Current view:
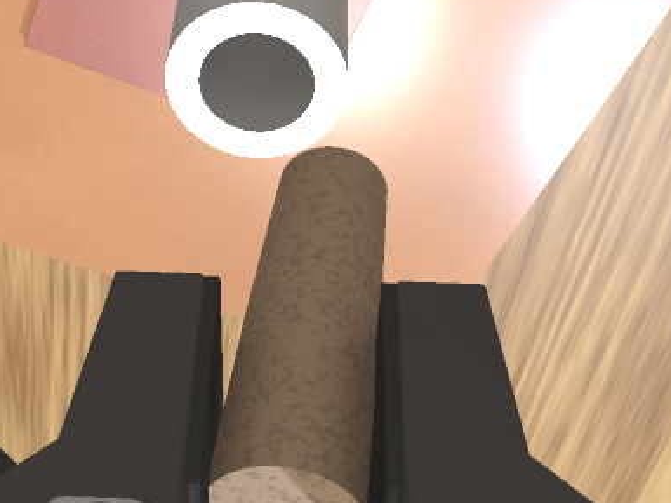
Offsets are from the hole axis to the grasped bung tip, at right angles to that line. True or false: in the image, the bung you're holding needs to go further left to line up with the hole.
True

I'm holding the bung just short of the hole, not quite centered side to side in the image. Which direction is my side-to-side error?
Rightward.

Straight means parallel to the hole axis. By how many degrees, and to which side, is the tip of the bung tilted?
5° to the right

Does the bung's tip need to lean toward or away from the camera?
It needs to lean away from the camera.
